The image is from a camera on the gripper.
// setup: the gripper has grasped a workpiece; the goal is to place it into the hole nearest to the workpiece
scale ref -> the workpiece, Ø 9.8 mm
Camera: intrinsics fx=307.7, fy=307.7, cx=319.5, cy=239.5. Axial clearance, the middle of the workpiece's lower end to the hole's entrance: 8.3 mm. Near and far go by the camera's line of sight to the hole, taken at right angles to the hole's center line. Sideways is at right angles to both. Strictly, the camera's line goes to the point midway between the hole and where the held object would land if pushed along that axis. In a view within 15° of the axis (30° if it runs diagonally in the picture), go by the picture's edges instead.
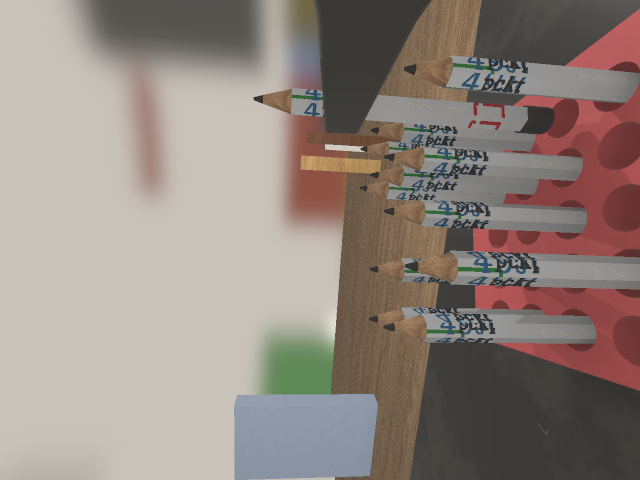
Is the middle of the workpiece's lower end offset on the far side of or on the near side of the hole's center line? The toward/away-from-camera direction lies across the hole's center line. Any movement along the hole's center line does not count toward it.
near side
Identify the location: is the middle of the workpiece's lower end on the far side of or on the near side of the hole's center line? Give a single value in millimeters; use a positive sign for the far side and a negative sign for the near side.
-3.0
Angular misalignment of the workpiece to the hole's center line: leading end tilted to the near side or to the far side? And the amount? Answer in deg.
0°
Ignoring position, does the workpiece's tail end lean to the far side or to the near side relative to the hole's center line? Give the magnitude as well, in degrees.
0°
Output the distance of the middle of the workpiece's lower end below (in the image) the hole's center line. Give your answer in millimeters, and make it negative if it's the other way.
1.4
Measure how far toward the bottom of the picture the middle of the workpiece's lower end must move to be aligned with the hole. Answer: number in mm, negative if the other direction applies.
-1.4
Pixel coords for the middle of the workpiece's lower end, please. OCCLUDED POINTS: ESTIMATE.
(546, 121)
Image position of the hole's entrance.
(561, 118)
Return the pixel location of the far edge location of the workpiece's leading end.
(538, 120)
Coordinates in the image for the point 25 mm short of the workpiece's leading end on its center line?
(484, 116)
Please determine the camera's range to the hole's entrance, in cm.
16.1 cm
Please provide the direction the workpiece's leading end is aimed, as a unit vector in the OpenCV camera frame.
[1.00, 0.04, 0.09]
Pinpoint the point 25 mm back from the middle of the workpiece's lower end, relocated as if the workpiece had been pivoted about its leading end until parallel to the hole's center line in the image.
(484, 116)
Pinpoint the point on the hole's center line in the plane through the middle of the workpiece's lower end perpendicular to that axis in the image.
(541, 117)
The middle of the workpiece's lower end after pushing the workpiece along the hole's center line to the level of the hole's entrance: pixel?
(566, 122)
